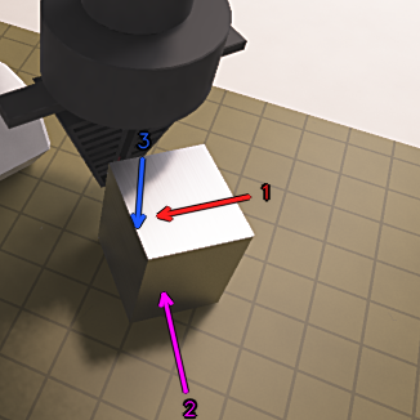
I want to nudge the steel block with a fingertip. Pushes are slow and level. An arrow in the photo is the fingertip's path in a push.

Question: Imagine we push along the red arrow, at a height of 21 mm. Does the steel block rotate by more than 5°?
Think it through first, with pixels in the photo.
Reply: The push goes from (248, 196) to (159, 215).
In the photo, it goes mostly left.
The center of mass is at (166, 236). Projected to the push's height, it's at (162, 247).
The push's line passes above the center of mass.
Pushing left, above the center of mass, turns it counterclockwise.
Answer: Yes.
